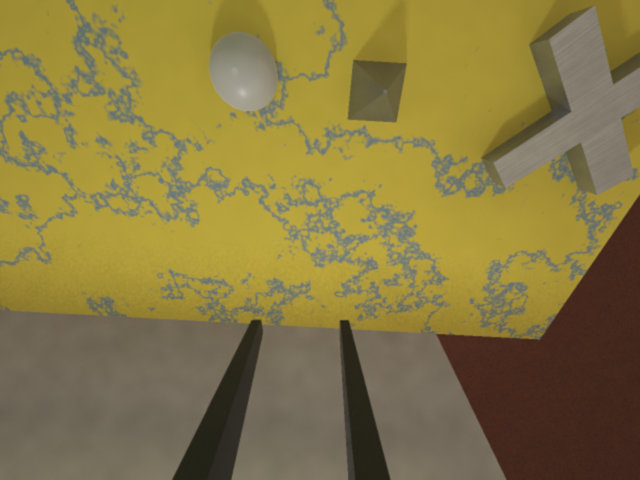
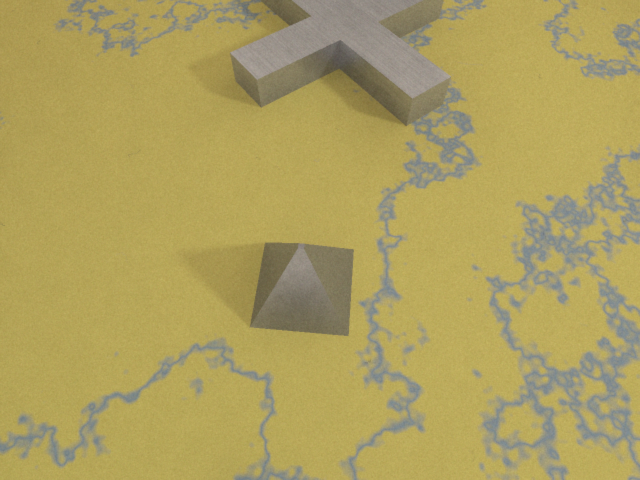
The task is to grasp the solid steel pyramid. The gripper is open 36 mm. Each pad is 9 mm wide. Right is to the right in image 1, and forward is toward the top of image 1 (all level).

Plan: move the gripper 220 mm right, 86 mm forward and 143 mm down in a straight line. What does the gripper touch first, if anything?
The cross-shaped solid steel piece
